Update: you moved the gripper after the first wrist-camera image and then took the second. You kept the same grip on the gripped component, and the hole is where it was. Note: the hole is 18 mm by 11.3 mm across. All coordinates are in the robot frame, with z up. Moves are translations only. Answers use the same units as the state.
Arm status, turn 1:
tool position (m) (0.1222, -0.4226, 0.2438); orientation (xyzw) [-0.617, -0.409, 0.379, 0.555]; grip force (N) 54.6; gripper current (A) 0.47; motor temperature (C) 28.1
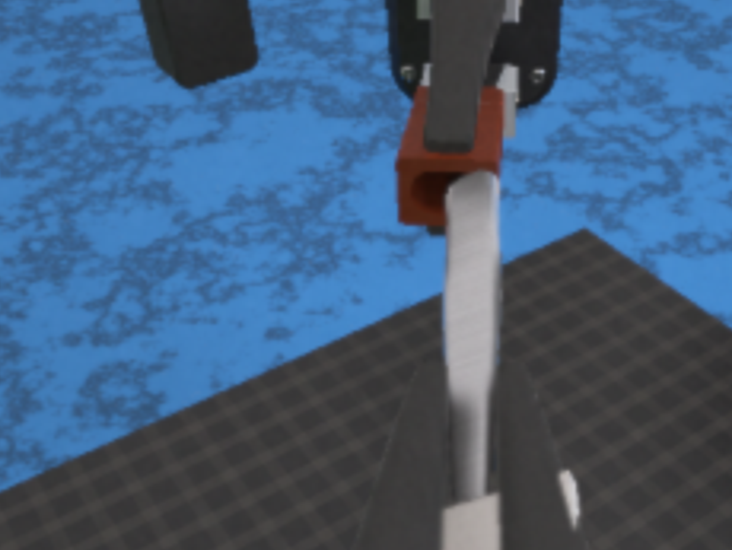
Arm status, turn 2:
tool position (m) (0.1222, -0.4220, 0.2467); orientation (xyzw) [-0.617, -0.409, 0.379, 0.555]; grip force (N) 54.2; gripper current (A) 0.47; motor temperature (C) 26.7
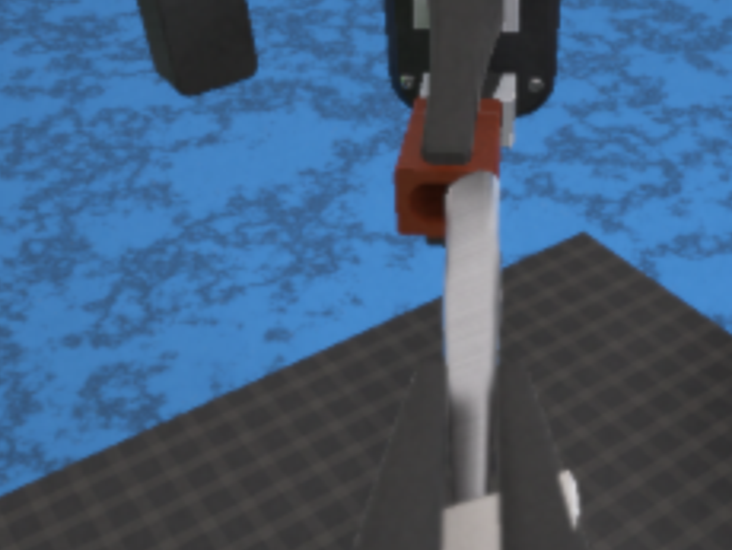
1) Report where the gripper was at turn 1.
(0.1222, -0.4226, 0.2438)
